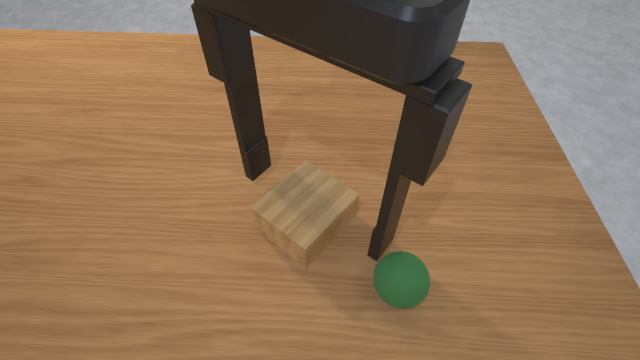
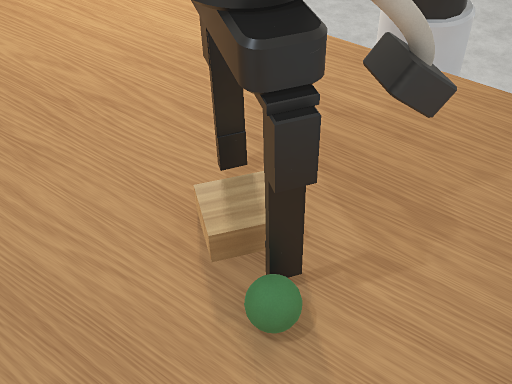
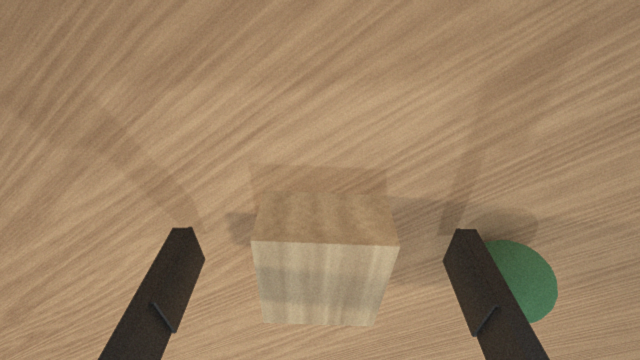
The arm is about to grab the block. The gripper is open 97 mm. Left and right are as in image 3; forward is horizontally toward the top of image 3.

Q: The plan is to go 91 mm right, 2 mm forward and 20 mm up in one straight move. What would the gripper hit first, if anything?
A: The ball
